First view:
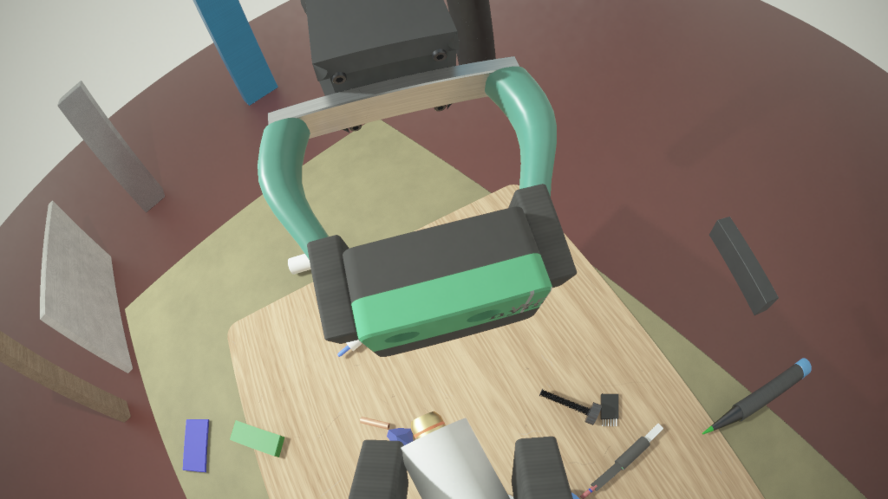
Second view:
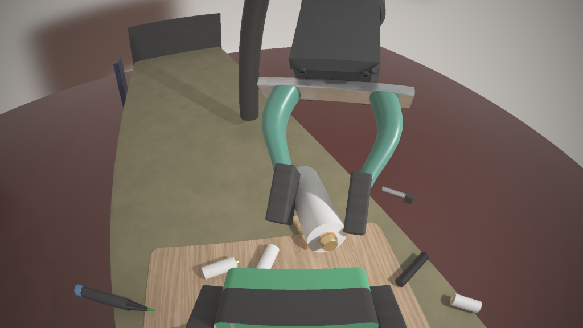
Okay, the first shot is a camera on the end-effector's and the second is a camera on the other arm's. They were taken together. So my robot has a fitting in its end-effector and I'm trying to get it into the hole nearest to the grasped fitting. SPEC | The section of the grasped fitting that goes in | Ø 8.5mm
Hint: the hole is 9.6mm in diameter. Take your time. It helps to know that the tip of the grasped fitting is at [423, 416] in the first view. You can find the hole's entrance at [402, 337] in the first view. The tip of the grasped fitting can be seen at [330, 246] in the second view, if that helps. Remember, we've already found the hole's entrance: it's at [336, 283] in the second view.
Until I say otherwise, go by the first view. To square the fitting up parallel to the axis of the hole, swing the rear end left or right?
Left
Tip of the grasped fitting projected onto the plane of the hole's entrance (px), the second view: [335, 283]
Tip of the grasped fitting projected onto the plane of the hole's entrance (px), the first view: [402, 337]
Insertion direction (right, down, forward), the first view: [-0.26, -0.89, 0.39]
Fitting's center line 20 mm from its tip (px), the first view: [458, 484]
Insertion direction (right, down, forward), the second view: [-0.01, 0.42, -0.91]
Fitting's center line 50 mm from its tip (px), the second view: [304, 185]
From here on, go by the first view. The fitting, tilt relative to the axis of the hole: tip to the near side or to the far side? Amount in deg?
Far side, 5°
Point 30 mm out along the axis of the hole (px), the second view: [329, 235]
